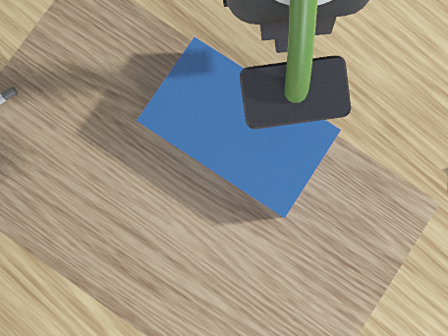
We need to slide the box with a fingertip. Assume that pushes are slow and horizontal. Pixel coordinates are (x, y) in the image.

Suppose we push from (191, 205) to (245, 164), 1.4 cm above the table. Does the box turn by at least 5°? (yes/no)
yes

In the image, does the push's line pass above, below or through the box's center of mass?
Below it

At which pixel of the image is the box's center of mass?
(240, 129)

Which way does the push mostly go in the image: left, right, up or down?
right
